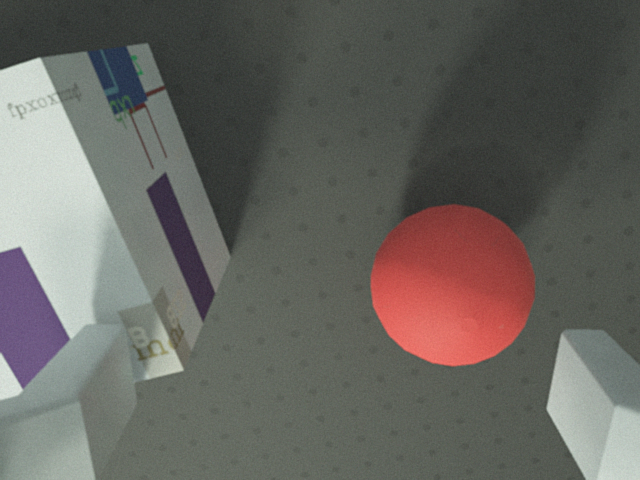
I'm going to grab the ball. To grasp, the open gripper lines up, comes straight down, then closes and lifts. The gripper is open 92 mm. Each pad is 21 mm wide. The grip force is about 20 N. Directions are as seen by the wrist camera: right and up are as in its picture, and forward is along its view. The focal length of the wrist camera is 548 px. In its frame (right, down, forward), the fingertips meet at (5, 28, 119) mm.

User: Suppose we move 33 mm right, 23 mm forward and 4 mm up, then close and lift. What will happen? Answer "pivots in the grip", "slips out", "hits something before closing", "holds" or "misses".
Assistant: slips out
